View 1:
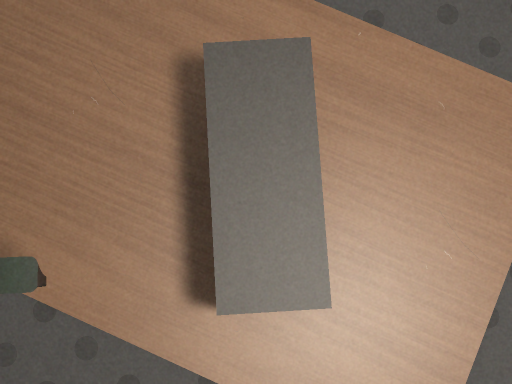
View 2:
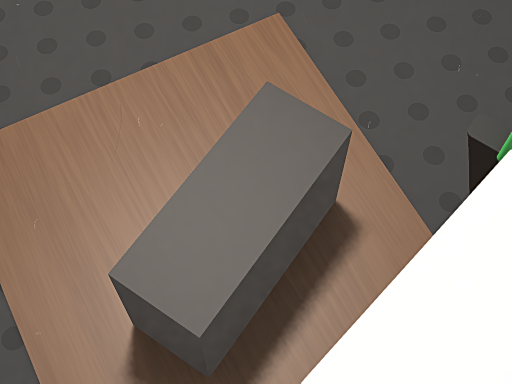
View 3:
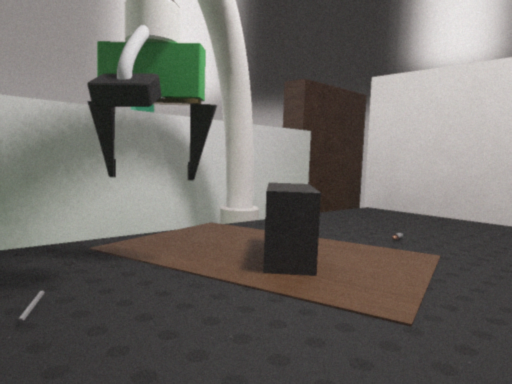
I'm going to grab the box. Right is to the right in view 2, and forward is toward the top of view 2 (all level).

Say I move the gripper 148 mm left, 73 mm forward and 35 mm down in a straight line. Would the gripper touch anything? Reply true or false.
true
